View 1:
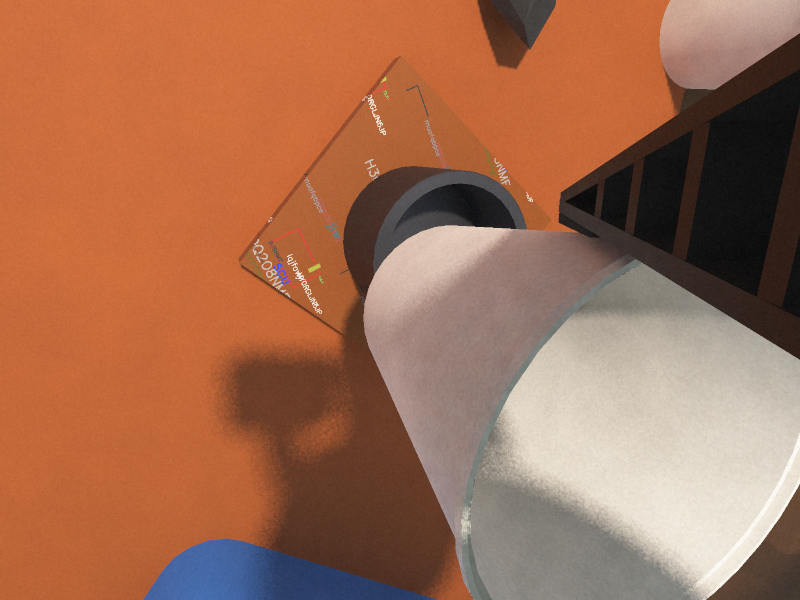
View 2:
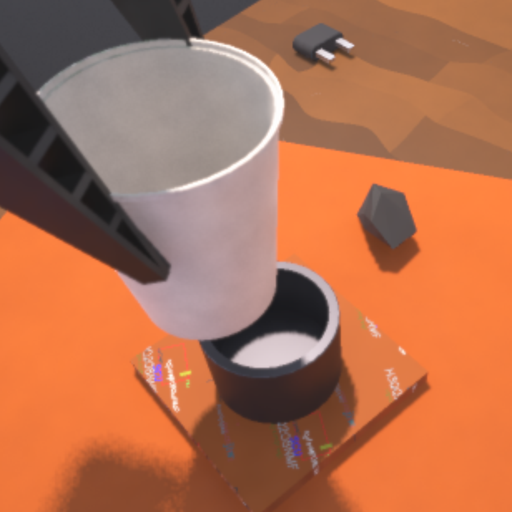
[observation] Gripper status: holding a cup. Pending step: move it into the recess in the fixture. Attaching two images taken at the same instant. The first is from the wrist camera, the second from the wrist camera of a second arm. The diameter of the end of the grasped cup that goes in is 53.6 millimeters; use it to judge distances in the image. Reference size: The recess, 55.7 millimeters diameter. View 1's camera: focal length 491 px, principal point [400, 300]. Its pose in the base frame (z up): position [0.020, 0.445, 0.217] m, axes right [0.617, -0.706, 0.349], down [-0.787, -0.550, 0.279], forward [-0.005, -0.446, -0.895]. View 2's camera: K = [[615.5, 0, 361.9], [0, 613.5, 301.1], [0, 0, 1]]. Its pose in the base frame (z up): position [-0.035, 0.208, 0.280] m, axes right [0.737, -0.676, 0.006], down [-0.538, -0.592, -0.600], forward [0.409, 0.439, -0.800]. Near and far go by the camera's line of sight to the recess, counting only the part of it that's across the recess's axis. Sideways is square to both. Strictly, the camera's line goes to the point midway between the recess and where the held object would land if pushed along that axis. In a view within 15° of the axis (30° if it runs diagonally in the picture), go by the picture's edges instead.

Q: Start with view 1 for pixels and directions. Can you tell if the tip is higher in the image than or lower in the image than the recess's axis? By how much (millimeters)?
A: lower, 17.1 mm
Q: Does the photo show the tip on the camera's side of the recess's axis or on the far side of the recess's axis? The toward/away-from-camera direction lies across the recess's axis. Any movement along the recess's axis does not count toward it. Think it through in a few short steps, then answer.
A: View 1: tip at [444, 310], recess at [455, 258]
View 2: tip at [210, 285], recess at [268, 314]
Let g be the gap along the axis, d the offset away from view 1's camera, and s the offset downward in view 1
s ≈ 17.1 mm
In view 1 it looks 3.6 mm out along the axis: 0.49 g + 0.87 d - 0.08 s = 3.6
In view 2 it looks 16.4 mm out along the axis: 0.59 g - 0.63 d - 0.5 s = 16.4
Solving: g = 30.2 mm, d = -11.3 mm
Answer: camera's side
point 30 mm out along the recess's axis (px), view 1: [497, 277]
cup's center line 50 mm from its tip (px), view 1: [540, 375]
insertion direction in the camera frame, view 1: [-0.35, -0.28, 0.89]
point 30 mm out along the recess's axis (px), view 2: [259, 272]
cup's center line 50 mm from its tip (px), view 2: [182, 194]
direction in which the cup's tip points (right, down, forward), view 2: [-0.01, 0.60, 0.80]
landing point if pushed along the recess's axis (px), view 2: [223, 326]
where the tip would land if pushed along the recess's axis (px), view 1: [410, 286]
